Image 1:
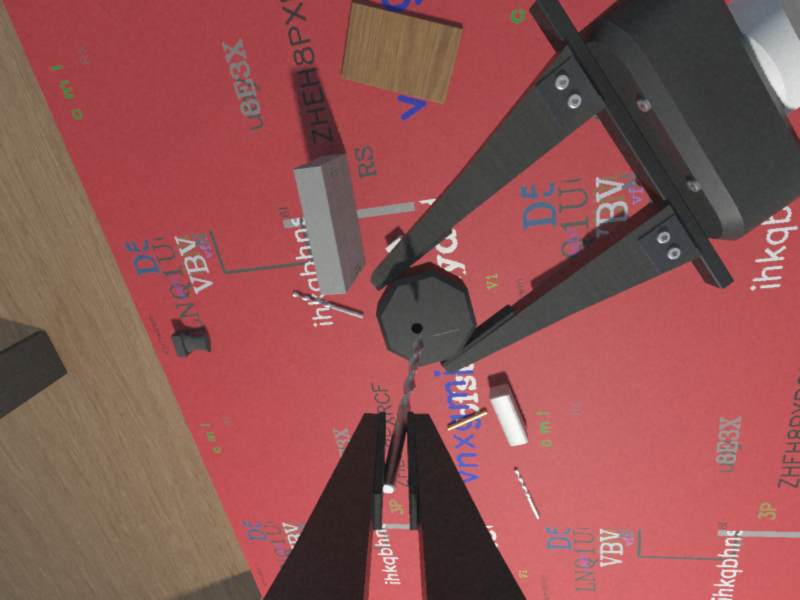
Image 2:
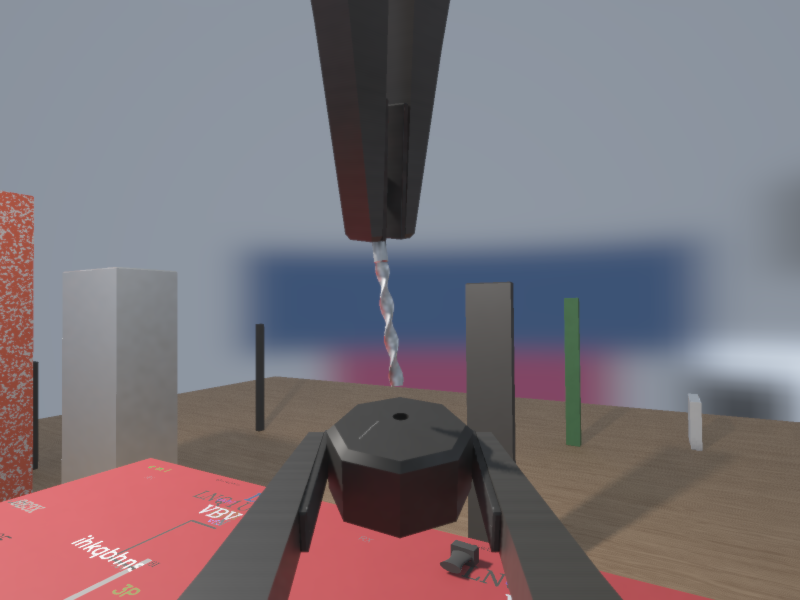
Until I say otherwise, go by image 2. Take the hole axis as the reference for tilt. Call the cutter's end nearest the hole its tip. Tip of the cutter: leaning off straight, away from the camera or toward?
Toward

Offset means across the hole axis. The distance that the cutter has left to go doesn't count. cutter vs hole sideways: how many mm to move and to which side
1.1 mm, right

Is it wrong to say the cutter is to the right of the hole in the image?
Yes

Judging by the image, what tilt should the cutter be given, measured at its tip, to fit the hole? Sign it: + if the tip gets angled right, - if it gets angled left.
-7.3°
